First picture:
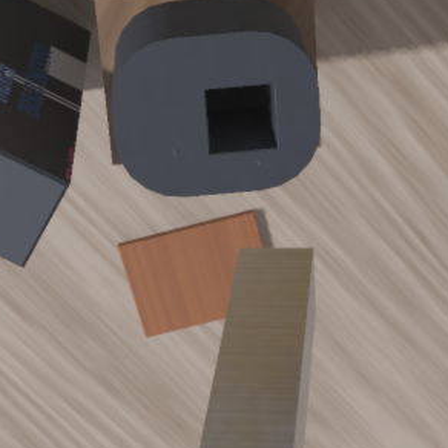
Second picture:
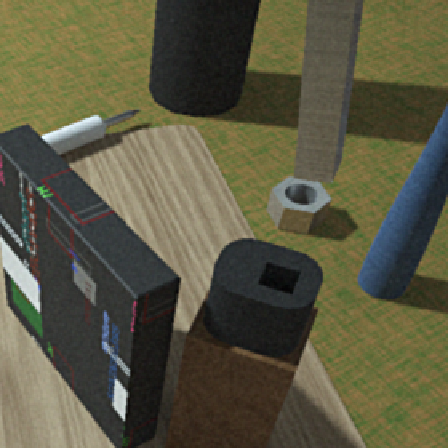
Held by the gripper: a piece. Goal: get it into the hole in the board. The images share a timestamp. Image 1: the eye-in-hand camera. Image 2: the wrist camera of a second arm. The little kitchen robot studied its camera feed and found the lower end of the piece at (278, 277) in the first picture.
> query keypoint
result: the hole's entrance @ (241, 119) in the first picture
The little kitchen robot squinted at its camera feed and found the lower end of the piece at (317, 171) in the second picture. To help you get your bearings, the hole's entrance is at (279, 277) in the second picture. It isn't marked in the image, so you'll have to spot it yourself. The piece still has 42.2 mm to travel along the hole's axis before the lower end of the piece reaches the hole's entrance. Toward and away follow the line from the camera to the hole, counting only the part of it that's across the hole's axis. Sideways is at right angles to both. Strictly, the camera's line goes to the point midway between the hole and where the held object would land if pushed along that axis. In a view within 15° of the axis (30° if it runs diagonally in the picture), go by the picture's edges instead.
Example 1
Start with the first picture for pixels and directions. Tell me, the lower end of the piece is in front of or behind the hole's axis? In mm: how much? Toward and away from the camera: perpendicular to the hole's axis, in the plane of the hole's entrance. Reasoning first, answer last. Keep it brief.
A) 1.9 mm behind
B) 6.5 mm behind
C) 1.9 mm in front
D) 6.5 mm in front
The first picture: tip at (278, 277), hole at (241, 119)
The second picture: tip at (317, 171), hole at (279, 277)
Let g be the gap along the axis, d the offset away from the first picture's camera, and s the offset to the right in the first picture
s ≈ 0.5 mm
In the first picture it looks 20.1 mm out along the axis: 0.33 g + 0.94 d = 20.1
In the second picture it looks 26.9 mm out along the axis: 0.74 g - 0.67 d + 0.04 s = 26.9
Solving: g = 42.3 mm, d = 6.5 mm
Final answer: B

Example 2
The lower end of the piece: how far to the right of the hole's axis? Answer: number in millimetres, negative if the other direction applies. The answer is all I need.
0.5

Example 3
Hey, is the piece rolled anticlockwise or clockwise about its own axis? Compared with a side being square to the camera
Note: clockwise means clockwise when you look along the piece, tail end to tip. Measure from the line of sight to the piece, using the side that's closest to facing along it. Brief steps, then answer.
Across its tip, its midline runs from (247, 277) to (309, 277)
Square to the camera, that would run from (247, 272) to (309, 282)
So it's rolled about 9° anticlockwise
Final answer: Anticlockwise

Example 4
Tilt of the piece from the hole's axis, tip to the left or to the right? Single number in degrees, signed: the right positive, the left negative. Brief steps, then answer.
Tip at (278, 277)
30 mm back along its center line: (258, 419)
If it were straight, that would be at (304, 403)
The difference has a component of 48.6 px to the left
At about 9.62 px/mm, that's 48.6 / 9.62 = 5.1 mm
Its tail end leans asin(5.1 / 30) = 10° that way, so its tip points to the right
Final answer: 10
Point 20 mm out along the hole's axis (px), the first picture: (251, 166)
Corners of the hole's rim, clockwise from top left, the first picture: (205, 90), (273, 84), (278, 148), (210, 154)
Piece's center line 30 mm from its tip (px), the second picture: (330, 53)
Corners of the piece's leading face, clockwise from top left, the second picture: (306, 160), (338, 164), (329, 183), (297, 179)
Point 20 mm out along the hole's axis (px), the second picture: (296, 225)
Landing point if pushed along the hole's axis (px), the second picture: (278, 292)
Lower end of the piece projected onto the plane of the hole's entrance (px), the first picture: (253, 157)

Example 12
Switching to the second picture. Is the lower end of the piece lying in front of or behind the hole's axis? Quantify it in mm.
In front, 6.4 mm

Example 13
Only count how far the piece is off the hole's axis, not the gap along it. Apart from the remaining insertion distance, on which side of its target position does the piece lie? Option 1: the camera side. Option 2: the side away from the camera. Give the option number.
1
